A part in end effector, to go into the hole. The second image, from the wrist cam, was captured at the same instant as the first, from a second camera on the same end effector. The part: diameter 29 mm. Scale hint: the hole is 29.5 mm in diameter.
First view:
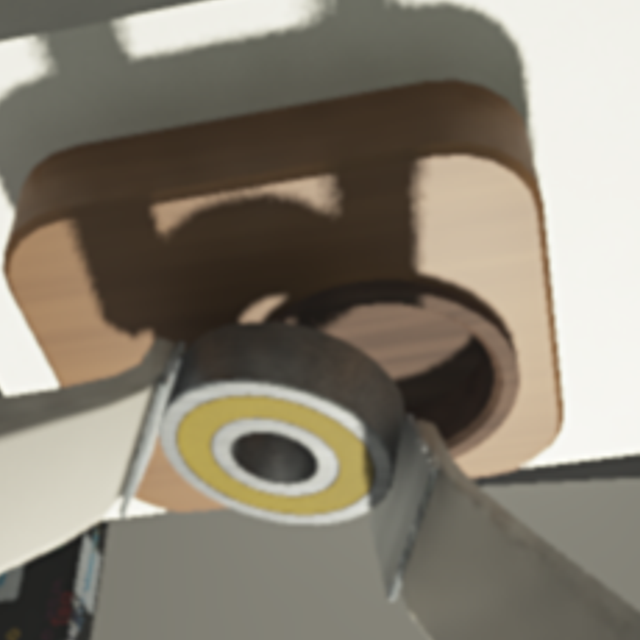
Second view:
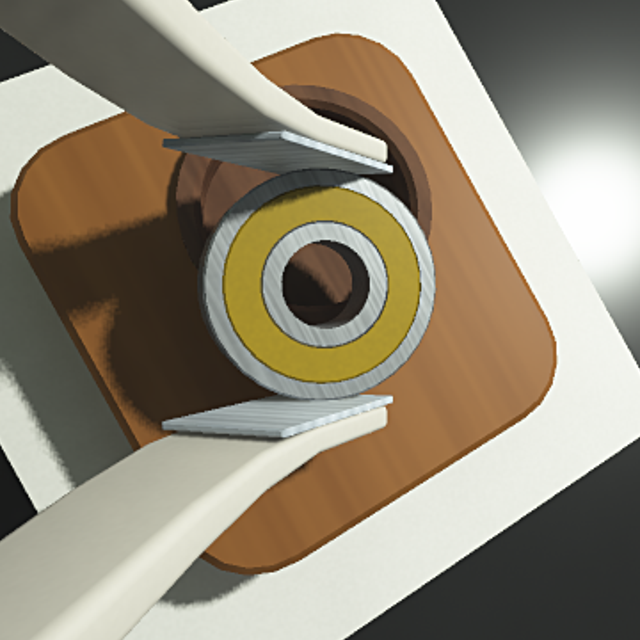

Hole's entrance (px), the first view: [382, 390]
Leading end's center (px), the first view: [289, 398]
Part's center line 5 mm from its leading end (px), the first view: [281, 430]
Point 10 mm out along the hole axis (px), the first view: [385, 451]
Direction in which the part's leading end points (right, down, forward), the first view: [0.20, -0.72, 0.67]
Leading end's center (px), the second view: [312, 284]
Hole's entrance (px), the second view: [310, 203]
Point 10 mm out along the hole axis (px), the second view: [316, 183]
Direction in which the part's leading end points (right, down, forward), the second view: [-0.41, 0.00, 0.91]
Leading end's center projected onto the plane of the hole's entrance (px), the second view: [309, 289]
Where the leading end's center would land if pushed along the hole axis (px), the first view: [289, 371]

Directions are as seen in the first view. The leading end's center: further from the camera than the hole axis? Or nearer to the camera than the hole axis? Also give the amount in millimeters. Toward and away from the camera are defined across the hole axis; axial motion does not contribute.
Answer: 4.0 mm nearer

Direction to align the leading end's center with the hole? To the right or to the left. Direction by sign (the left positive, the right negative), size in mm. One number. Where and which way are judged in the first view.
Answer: -11.9

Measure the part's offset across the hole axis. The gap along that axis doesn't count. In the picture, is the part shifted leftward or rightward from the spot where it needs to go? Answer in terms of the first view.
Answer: It's shifted leftward.

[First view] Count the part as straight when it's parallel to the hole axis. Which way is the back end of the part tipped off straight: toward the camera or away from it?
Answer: The back end is tipped away from the camera.

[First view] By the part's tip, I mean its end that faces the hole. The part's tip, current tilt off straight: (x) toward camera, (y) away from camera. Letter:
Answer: x

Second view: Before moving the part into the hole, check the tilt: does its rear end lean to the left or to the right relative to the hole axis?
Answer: Right

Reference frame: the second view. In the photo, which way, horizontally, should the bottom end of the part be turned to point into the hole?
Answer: Right
